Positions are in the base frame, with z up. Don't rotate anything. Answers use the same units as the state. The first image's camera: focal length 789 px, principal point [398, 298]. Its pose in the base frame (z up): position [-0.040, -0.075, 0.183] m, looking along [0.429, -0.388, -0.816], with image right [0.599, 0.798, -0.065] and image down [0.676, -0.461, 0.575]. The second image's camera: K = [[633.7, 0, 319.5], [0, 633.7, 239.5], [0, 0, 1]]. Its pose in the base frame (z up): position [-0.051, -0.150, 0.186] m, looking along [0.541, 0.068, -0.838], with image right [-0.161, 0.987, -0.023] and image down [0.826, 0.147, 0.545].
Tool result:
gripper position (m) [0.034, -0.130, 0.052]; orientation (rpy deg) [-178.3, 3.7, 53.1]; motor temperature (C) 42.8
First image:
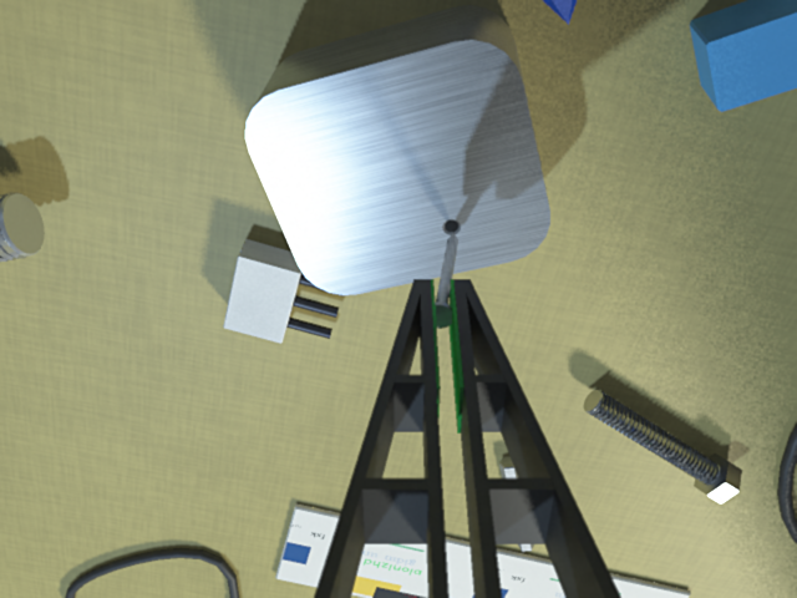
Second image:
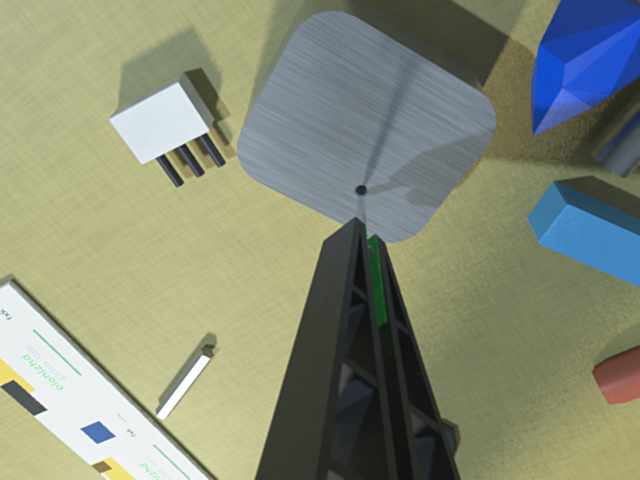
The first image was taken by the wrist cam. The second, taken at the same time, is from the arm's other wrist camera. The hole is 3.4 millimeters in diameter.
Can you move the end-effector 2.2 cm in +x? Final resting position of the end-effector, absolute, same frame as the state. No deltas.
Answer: [0.056, -0.130, 0.052]

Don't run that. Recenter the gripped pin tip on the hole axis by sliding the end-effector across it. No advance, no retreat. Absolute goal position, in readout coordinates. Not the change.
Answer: [0.033, -0.130, 0.052]

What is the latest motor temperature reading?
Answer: 42.8 C
